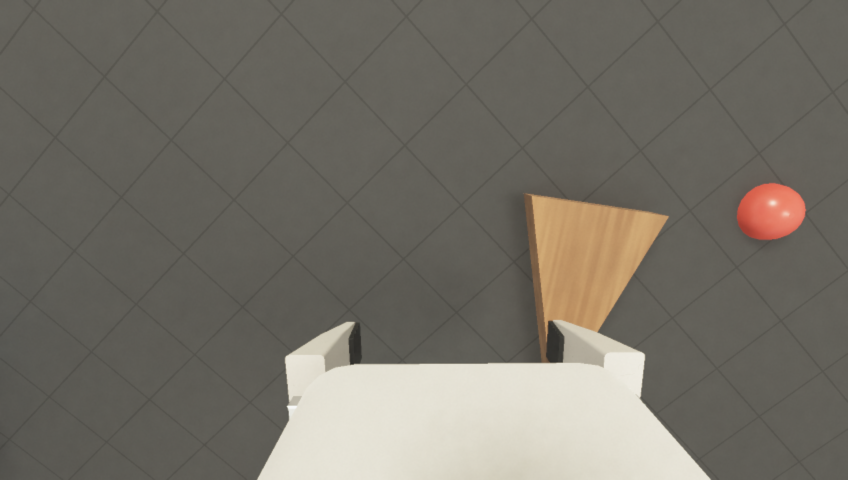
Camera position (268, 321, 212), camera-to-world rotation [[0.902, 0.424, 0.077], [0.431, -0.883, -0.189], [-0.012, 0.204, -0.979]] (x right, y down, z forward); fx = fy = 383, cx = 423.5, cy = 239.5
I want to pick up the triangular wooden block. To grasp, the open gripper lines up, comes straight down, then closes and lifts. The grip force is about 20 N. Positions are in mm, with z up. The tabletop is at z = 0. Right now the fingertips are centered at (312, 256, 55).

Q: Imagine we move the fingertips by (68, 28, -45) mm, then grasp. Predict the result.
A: It's held firmly, and lifts cleanly.

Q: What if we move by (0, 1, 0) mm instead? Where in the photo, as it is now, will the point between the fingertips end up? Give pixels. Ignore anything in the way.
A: (455, 336)

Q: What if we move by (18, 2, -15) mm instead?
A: (486, 337)
